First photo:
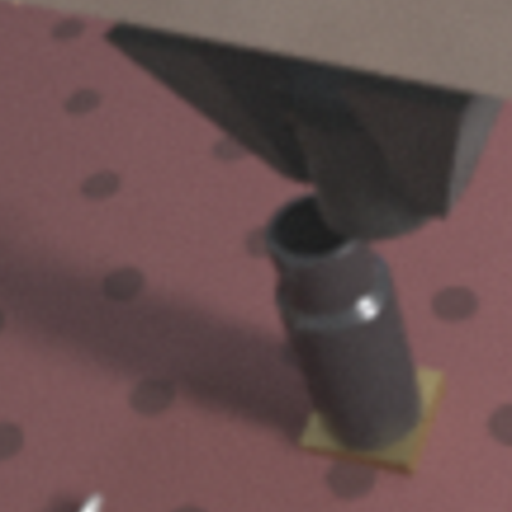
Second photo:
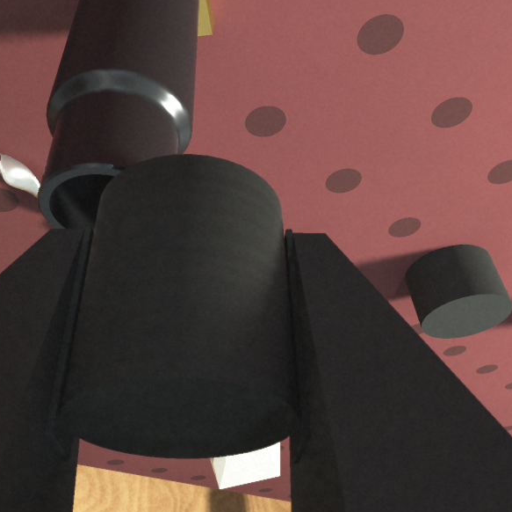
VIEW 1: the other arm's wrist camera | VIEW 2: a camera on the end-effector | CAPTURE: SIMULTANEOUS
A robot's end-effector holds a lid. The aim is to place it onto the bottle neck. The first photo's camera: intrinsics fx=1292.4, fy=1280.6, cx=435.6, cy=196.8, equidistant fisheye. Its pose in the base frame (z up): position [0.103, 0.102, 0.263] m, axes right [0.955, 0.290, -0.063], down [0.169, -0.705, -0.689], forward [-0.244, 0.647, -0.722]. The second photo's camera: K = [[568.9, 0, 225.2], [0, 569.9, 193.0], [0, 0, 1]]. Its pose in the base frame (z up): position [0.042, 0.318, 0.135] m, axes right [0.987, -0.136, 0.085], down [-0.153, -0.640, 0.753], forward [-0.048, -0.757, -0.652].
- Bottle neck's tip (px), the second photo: (105, 211)
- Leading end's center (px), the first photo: (383, 195)
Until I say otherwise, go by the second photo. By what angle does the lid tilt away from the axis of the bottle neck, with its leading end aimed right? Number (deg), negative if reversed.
0
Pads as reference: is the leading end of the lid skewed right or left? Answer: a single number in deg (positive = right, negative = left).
0
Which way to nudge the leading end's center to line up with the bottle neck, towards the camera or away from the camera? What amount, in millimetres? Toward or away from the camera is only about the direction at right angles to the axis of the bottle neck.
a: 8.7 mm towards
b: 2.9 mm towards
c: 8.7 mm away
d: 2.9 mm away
c
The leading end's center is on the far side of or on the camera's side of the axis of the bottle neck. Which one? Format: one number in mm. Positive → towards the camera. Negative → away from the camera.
8.7
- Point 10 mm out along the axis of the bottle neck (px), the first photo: (302, 189)
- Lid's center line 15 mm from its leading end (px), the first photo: (369, 138)
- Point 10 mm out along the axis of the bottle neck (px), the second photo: (95, 267)
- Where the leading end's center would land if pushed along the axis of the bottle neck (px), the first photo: (388, 217)
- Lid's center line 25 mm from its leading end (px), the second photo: (181, 401)
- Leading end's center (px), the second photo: (191, 215)
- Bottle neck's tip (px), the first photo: (313, 225)
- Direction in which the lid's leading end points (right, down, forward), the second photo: [0.00, -0.76, 0.65]
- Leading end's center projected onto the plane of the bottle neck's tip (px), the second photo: (192, 182)
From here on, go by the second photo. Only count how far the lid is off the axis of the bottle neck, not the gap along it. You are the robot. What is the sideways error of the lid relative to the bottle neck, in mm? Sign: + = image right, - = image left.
+12.0 mm
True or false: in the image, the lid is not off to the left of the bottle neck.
True
